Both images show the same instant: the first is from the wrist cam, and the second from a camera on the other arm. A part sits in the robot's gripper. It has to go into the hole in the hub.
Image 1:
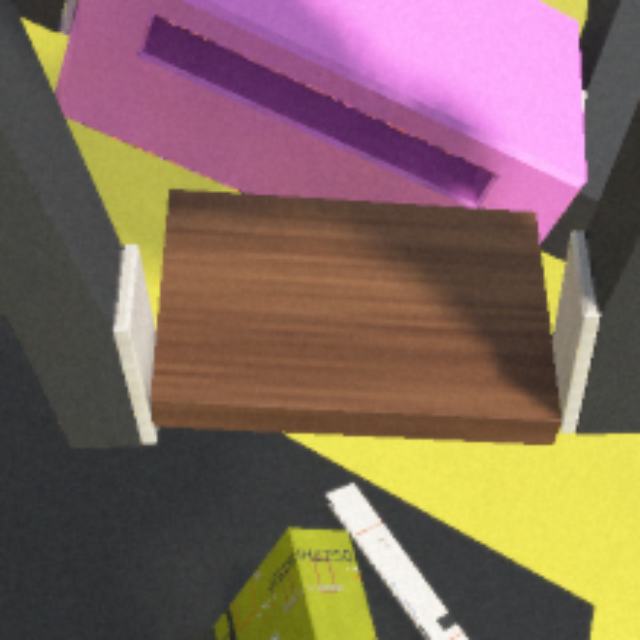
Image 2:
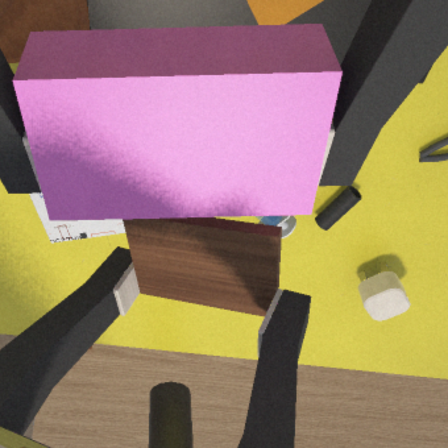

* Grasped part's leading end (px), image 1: (352, 214)
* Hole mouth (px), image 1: (324, 117)
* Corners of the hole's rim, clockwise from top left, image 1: (153, 18), (494, 177), (475, 205), (141, 54)
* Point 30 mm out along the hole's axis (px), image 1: (306, 260)
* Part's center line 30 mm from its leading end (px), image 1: (356, 371)
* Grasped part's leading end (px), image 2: (198, 220)
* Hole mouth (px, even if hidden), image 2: (174, 203)
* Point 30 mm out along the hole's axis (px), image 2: (176, 273)
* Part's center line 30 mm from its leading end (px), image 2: (205, 284)
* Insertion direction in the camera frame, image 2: [-0.02, -0.64, -0.77]
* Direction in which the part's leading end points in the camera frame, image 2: [-0.11, -0.63, -0.77]
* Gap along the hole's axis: 11 mm
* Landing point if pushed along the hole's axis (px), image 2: (199, 192)
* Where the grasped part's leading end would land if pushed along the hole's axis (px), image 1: (357, 165)
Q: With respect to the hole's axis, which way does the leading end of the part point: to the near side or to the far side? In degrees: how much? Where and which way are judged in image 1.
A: Near side, 1 deg
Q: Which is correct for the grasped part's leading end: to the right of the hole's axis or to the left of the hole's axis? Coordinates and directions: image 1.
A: Right
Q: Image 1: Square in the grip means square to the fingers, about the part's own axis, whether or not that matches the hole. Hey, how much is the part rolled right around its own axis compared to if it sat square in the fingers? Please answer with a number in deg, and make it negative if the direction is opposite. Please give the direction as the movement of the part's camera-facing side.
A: 6
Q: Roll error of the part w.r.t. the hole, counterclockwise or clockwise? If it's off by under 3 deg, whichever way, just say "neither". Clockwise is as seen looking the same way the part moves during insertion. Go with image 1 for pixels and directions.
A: Counterclockwise
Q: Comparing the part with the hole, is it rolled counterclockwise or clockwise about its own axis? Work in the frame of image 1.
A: Counterclockwise
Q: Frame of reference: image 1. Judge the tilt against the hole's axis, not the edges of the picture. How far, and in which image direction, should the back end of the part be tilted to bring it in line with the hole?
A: 5° to the left
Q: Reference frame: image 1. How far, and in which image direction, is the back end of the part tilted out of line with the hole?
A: 5° to the right
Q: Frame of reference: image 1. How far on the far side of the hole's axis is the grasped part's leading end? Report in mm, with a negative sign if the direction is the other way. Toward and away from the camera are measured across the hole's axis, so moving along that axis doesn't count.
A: 7
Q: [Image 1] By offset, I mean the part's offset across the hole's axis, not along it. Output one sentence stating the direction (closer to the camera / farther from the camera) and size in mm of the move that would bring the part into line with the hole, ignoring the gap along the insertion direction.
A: Move it 7 mm closer to the camera.
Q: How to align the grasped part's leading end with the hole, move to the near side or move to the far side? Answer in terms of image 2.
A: Near side
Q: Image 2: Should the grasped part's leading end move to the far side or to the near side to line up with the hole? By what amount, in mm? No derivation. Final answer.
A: Near side, 5 mm
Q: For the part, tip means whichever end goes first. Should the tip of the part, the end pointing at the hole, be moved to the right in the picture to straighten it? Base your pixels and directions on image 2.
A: Yes
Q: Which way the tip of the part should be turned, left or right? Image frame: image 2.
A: It should be turned to the right.
